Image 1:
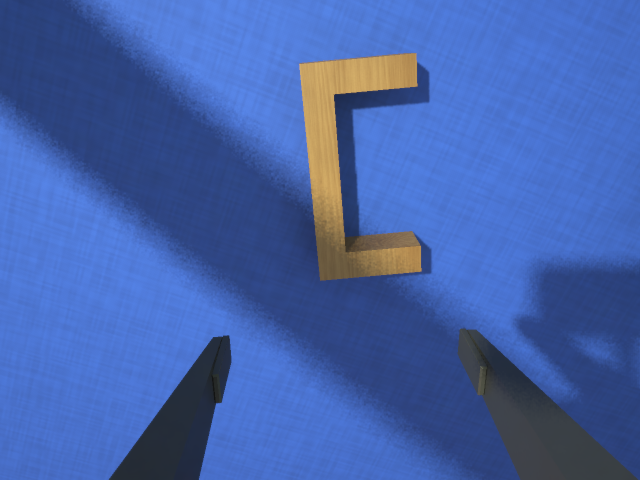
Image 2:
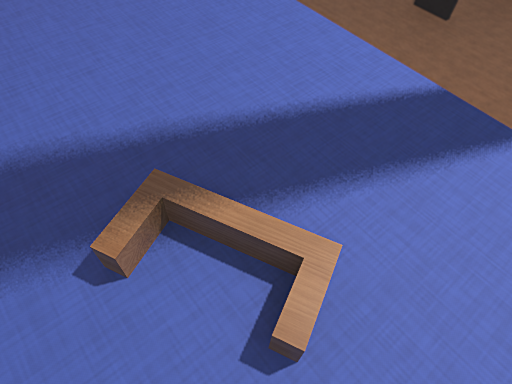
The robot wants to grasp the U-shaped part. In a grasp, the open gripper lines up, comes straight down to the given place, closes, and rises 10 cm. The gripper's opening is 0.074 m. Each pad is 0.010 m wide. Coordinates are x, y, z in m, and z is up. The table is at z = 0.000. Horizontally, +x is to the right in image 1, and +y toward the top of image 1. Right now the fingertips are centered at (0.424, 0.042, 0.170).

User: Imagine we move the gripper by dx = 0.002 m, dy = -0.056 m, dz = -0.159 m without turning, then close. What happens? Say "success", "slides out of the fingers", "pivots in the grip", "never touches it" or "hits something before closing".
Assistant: never touches it

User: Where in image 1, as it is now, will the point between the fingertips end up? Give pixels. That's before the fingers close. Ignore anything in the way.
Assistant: (328, 288)
